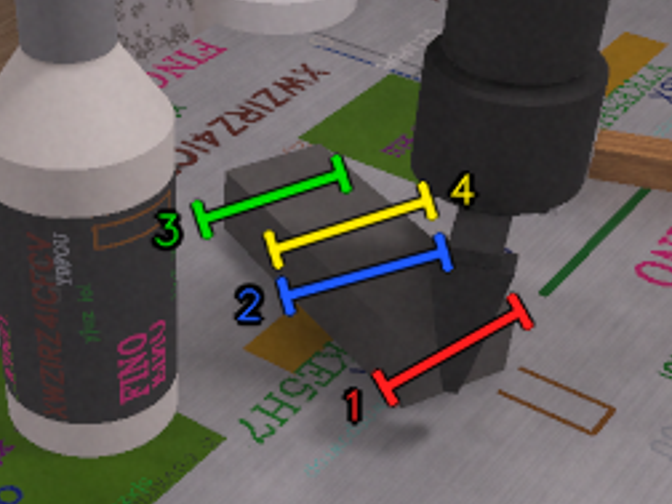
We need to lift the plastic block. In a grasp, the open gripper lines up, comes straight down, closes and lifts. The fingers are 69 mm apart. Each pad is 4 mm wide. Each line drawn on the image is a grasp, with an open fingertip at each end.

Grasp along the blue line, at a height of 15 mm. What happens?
It's held firmly, and lifts cleanly.
